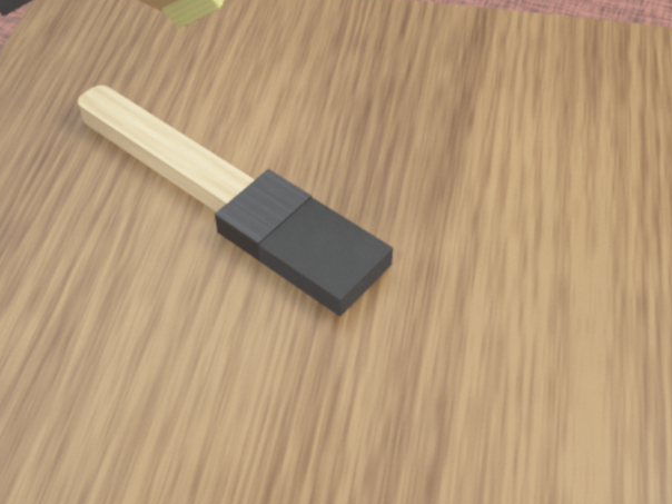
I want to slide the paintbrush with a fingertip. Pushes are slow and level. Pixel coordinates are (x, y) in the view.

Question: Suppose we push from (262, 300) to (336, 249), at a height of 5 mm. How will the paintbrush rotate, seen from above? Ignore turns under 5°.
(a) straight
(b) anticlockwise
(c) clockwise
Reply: b
